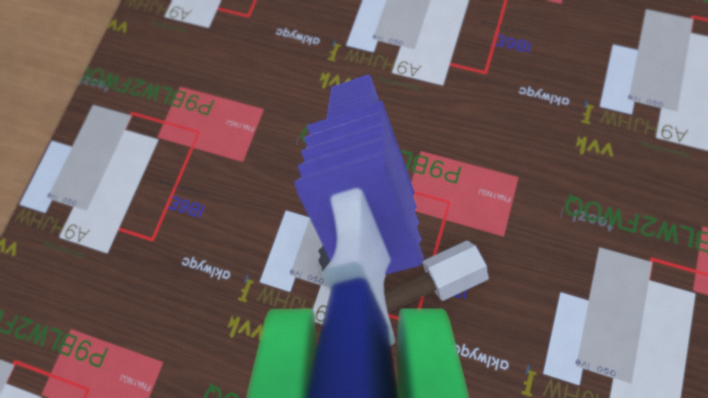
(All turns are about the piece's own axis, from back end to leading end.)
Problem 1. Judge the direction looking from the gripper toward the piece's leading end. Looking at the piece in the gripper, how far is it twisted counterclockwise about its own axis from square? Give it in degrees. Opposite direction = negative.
19
